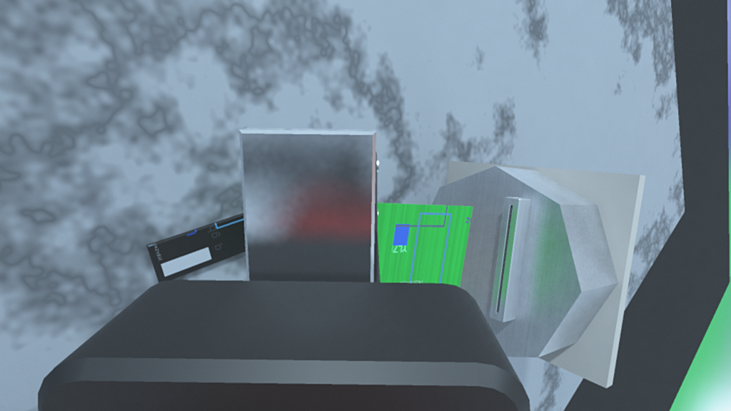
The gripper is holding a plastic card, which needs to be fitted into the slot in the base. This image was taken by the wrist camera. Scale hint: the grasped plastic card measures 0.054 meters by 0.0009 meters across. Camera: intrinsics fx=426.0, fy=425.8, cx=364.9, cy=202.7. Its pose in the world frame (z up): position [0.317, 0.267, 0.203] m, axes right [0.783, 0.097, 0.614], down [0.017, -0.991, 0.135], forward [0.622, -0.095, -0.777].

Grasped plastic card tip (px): [463, 260]
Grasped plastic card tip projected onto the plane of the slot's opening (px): [483, 258]
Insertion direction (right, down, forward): [0.78, 0.02, 0.62]
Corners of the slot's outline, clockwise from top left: [509, 207], [512, 207], [498, 311], [496, 310]

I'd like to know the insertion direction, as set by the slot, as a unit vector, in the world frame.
[1.00, 0.00, 0.00]
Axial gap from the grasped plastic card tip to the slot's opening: 16.1 mm

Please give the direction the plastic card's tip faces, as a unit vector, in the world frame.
[0.98, 0.01, 0.18]

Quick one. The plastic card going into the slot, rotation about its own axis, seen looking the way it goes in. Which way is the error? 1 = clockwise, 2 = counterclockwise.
1
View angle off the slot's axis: 34°

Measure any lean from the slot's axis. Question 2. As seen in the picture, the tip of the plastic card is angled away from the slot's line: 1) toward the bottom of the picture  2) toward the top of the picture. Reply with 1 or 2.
1
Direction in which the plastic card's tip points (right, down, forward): [0.88, 0.03, 0.47]

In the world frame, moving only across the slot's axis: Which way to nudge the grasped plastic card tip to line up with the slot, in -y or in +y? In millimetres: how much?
+y, 2.0 mm
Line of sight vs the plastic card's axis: 49°

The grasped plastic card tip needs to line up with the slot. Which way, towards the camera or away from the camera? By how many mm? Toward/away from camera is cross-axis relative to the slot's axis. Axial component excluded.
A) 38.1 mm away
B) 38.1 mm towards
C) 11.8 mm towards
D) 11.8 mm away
C
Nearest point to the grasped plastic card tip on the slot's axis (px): [484, 261]

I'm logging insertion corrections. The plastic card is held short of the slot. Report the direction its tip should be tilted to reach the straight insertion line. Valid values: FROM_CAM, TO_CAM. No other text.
FROM_CAM

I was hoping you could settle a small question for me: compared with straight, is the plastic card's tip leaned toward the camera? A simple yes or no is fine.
Yes
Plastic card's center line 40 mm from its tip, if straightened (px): [404, 266]
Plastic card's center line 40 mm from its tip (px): [394, 262]
